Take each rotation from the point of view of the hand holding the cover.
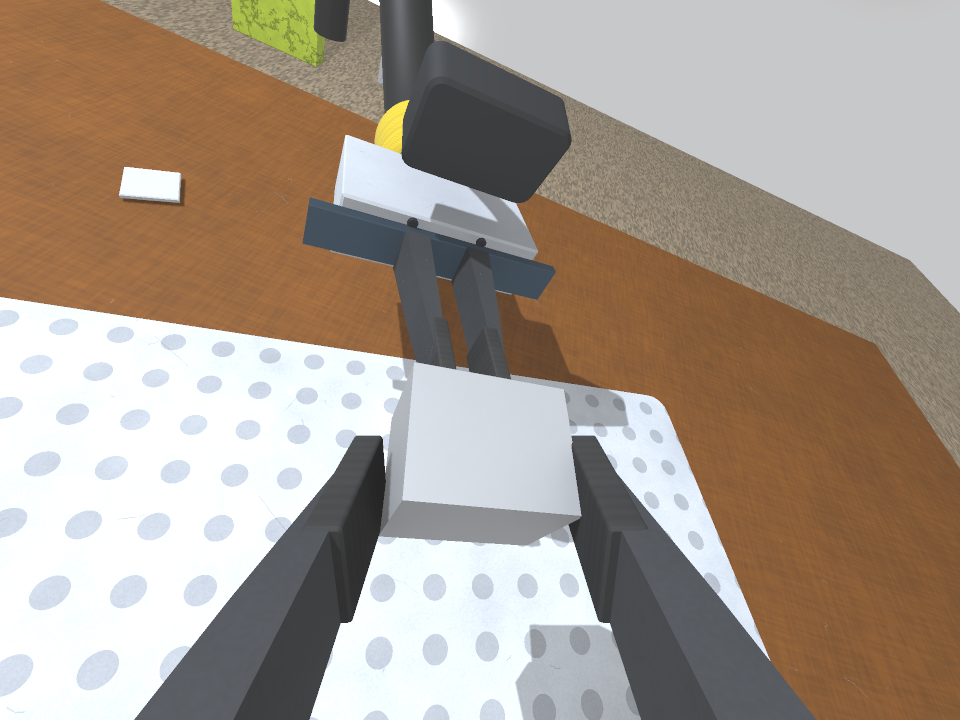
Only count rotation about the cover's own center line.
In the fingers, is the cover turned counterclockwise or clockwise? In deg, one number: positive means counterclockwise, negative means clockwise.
-19

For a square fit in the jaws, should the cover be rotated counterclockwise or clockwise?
Counterclockwise
